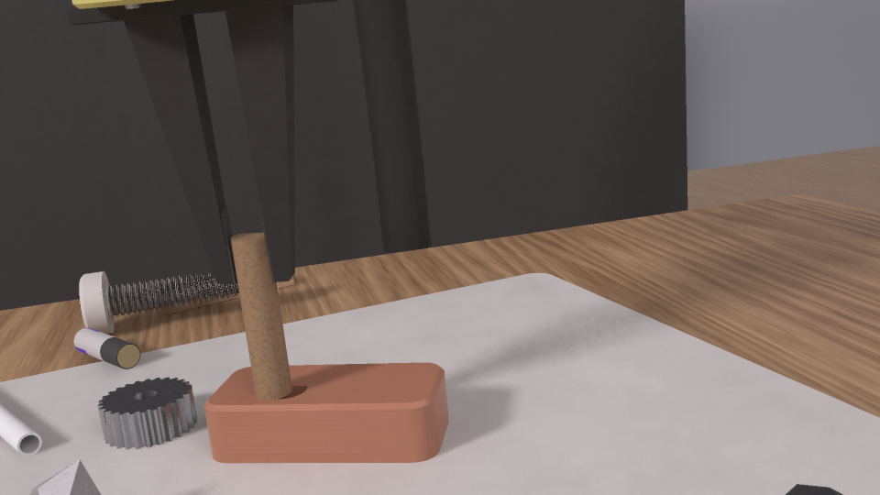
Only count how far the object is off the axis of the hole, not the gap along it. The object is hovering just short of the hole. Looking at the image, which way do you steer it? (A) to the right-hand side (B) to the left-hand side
A

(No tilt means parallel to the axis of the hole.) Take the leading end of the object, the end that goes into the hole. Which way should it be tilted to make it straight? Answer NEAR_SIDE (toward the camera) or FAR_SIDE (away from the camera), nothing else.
NEAR_SIDE

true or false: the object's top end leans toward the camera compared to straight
true
